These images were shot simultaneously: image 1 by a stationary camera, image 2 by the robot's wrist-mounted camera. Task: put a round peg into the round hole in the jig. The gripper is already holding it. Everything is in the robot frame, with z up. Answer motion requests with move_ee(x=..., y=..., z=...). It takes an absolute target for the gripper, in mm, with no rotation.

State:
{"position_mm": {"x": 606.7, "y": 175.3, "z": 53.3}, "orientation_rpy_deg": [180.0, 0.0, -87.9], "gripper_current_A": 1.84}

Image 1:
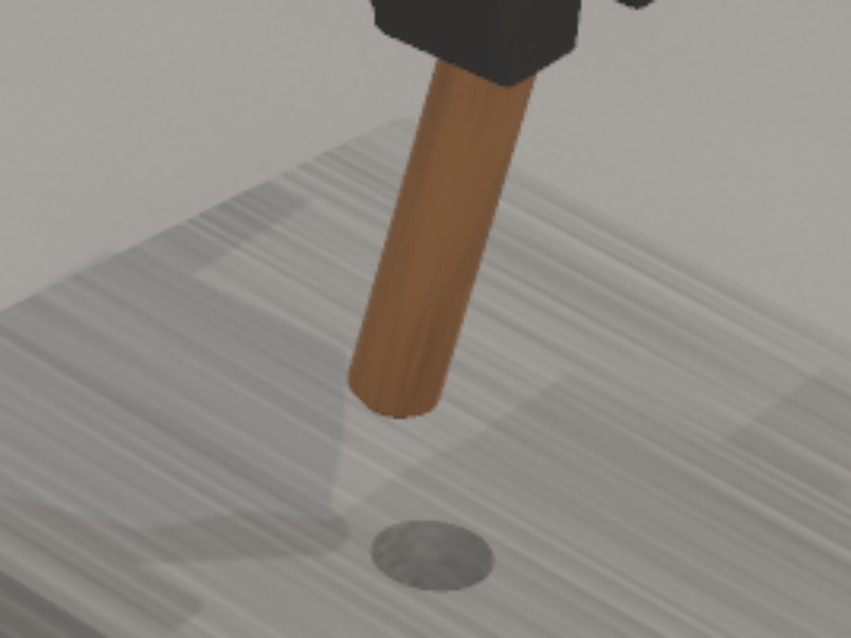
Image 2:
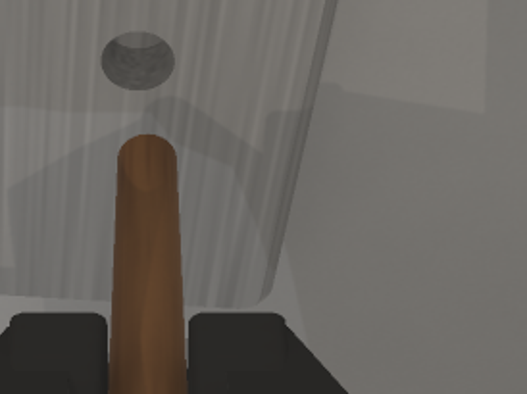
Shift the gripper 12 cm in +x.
move_ee(x=726.7, y=175.3, z=53.3)

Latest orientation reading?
[180.0, 0.0, -87.9]
